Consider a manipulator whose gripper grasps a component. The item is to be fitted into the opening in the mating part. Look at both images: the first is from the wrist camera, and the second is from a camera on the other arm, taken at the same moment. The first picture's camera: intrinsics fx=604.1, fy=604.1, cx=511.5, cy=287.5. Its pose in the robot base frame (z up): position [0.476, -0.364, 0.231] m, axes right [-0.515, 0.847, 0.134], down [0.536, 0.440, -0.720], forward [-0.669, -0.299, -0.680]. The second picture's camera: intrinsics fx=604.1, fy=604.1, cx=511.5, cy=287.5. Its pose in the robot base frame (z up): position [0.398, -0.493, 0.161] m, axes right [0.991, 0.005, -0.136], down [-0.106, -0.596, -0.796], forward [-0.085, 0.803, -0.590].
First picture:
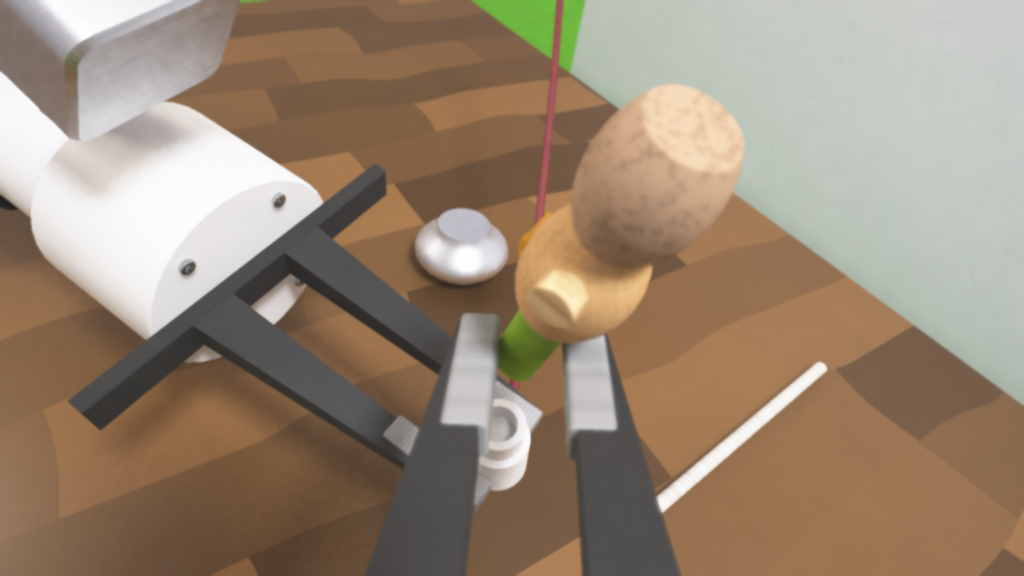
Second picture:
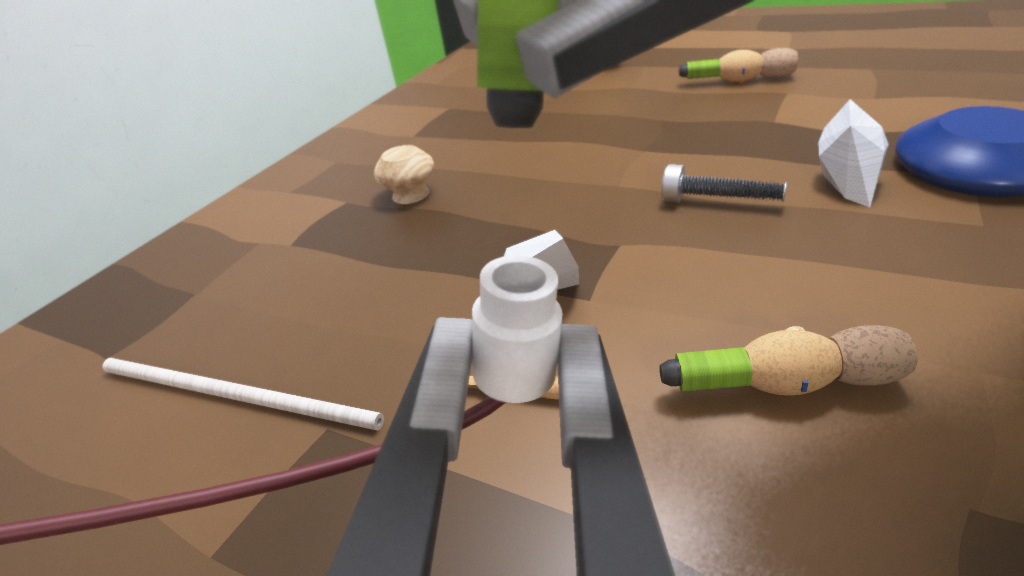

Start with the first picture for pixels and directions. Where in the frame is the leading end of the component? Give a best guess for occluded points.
x=512, y=363

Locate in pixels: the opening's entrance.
x=498, y=423

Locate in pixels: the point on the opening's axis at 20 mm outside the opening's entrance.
x=501, y=386

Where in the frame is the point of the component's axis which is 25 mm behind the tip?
x=548, y=316

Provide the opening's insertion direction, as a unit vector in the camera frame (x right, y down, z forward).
[-0.04, 0.62, 0.78]

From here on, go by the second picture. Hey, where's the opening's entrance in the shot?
x=519, y=277

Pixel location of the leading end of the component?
x=513, y=126

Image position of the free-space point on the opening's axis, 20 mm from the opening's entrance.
x=524, y=181

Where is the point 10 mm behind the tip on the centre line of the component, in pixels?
x=516, y=60

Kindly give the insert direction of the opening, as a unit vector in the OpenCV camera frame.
[-0.03, 0.80, 0.60]

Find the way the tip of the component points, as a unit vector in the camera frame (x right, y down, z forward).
[-0.04, 0.94, 0.35]

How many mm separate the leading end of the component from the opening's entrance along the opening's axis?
29 mm

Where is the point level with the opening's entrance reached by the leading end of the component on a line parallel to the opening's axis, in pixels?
x=508, y=272

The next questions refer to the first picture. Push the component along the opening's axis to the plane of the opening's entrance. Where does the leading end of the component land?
x=507, y=420

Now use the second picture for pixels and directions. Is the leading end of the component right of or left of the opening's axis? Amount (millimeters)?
2 mm left

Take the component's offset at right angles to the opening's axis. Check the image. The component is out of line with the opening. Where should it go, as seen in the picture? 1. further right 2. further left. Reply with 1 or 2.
1

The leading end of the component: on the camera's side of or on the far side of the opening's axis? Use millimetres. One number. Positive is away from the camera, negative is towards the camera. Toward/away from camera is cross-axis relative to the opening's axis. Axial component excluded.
+1

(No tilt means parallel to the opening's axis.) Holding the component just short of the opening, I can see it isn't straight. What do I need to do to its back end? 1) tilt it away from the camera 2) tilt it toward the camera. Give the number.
2

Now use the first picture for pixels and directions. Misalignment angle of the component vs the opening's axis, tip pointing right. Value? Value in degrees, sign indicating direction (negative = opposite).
-14

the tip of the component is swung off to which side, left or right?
left
